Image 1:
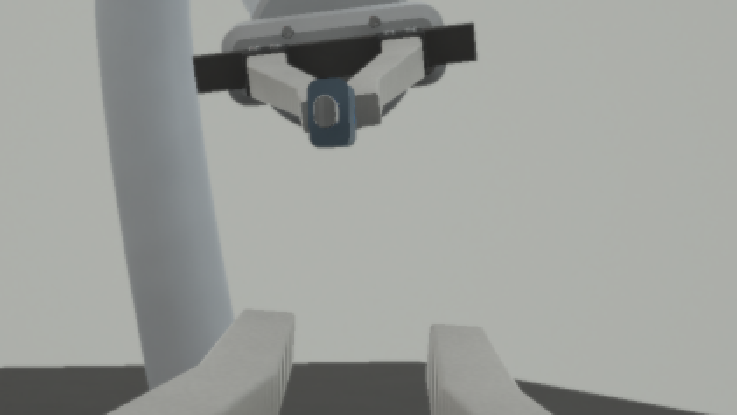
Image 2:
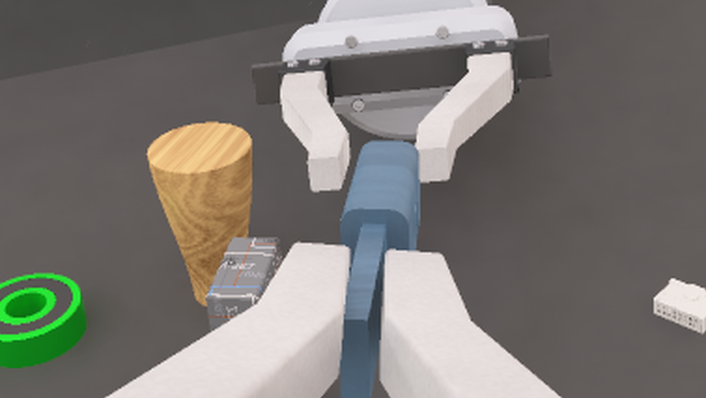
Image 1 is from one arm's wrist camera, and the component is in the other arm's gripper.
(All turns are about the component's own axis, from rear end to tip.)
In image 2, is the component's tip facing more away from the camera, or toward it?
away

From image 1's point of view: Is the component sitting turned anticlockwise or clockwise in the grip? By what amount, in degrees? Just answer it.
clockwise, 5 degrees
